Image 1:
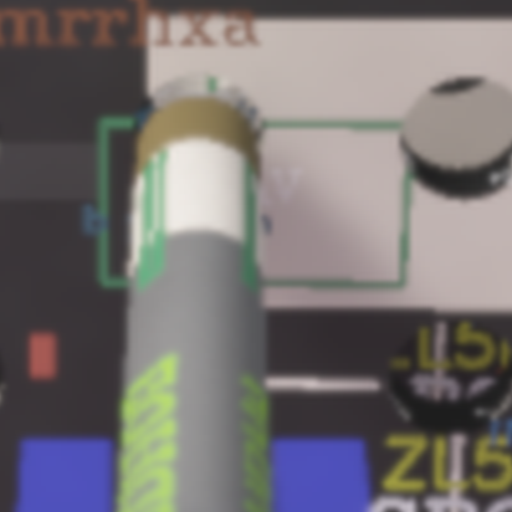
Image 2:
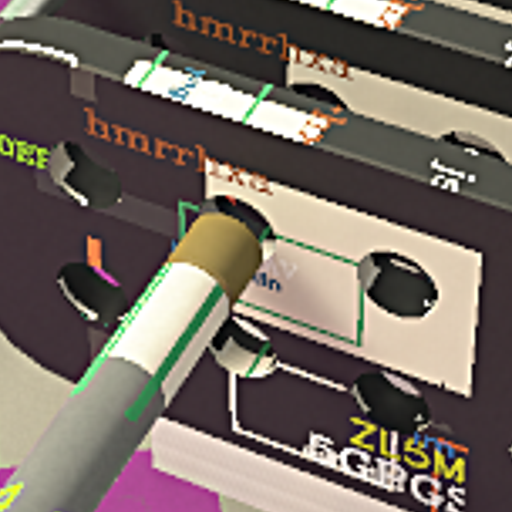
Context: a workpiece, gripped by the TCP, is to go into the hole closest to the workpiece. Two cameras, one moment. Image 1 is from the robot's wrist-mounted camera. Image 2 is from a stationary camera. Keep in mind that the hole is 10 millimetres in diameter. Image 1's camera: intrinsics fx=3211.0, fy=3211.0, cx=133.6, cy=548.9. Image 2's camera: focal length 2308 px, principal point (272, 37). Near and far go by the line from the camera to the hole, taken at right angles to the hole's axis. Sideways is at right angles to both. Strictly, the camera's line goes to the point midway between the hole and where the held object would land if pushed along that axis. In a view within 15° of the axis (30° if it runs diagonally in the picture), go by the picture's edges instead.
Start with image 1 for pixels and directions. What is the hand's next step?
It's lined up and straight, so guide it straight in.
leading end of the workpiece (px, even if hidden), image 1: (198, 148)
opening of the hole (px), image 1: (198, 137)
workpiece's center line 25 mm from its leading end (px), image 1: (197, 290)
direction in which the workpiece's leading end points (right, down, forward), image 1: [0.02, -0.50, 0.87]
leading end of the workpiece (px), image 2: (231, 238)
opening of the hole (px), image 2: (236, 229)
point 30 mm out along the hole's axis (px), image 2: (109, 410)
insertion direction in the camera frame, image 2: [0.44, -0.58, 0.68]
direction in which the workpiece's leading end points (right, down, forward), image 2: [0.44, -0.58, 0.68]
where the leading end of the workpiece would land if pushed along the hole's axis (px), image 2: (237, 231)
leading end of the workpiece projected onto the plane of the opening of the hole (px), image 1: (198, 141)
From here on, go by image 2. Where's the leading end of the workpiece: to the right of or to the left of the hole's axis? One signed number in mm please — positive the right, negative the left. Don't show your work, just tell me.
0.1
